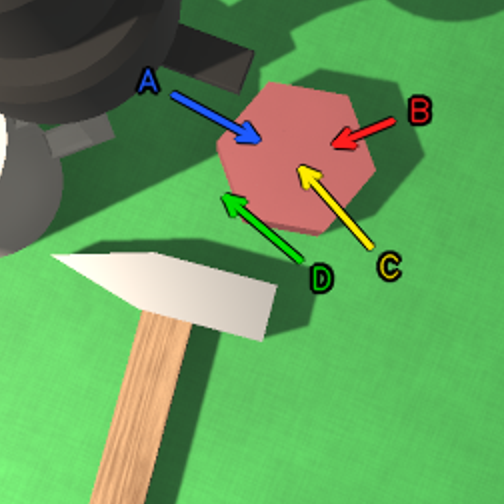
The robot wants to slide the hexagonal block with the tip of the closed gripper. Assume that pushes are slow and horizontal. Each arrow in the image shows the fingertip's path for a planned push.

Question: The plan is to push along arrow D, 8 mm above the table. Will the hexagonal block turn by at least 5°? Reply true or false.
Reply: true
